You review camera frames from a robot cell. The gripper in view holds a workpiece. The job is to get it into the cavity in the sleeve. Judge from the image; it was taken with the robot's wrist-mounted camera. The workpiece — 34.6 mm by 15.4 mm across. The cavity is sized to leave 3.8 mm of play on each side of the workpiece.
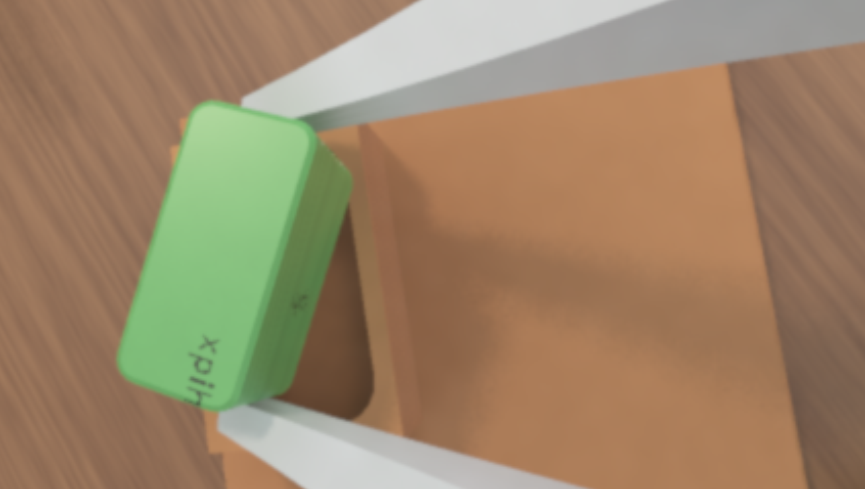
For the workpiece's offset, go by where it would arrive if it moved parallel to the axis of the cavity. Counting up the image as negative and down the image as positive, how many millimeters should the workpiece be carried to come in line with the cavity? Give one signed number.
+2.2 mm

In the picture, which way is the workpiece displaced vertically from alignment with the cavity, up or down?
Up

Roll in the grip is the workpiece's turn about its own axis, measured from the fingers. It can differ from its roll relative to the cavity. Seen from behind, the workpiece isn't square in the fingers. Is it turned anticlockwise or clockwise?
clockwise

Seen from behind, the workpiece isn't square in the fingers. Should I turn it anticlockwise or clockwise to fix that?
anticlockwise

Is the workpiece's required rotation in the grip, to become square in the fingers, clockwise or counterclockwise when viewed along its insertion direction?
Counterclockwise

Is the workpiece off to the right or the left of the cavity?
It's off to the left.

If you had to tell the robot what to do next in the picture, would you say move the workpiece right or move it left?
I'd say move it right.

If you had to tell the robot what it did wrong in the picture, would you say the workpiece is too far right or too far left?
I'd say it's too far left.

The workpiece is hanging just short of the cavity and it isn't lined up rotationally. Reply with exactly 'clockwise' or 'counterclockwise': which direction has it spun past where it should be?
clockwise

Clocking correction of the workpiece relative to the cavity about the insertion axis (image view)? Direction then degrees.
CCW 24.6 deg

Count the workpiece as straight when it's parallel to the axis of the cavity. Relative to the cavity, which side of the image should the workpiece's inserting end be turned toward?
Right

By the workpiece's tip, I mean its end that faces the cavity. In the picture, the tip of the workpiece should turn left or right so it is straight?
right
